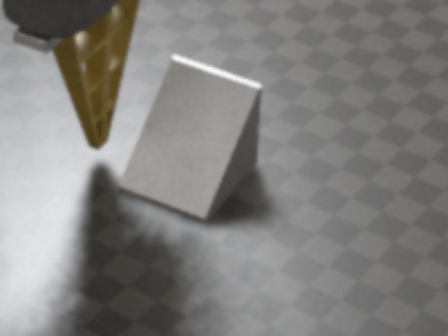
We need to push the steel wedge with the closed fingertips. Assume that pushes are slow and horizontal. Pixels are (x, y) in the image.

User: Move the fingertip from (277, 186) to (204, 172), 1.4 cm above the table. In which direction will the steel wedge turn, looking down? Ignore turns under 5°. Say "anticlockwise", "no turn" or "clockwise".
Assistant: clockwise
